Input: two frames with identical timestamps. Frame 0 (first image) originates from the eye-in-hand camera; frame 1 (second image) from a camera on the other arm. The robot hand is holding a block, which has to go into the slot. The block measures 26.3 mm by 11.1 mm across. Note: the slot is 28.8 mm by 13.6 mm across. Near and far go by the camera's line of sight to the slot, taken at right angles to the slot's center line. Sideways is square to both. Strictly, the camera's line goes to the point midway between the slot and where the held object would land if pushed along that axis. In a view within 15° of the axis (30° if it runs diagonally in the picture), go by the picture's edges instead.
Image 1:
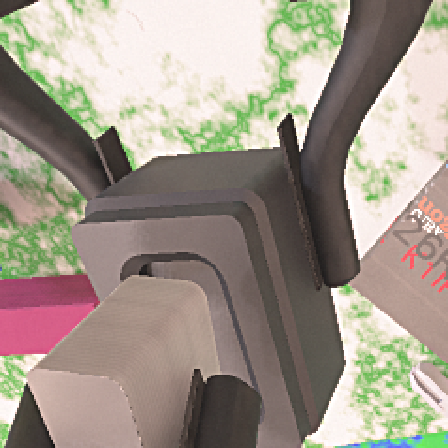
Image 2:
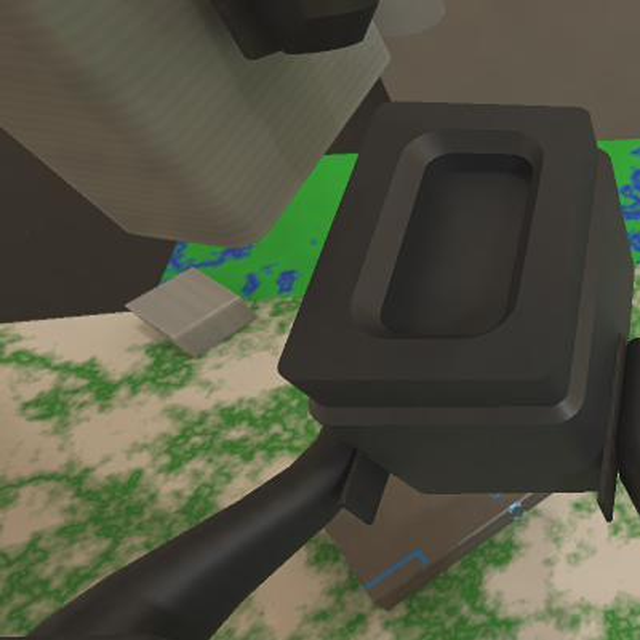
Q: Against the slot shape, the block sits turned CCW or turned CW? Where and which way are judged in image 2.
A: CW
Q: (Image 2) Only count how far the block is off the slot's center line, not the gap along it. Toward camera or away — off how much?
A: 1 mm toward the camera.
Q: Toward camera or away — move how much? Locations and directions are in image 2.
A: 1 mm away from the camera.
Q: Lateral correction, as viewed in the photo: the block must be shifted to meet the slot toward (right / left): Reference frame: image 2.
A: Right
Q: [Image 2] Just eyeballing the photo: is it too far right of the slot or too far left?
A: It's too far left.
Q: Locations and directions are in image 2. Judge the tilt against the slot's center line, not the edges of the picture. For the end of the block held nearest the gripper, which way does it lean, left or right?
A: right
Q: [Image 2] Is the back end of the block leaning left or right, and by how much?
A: Right, 2°
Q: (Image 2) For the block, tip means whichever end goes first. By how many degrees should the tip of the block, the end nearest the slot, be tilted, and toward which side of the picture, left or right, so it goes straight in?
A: 2° to the right
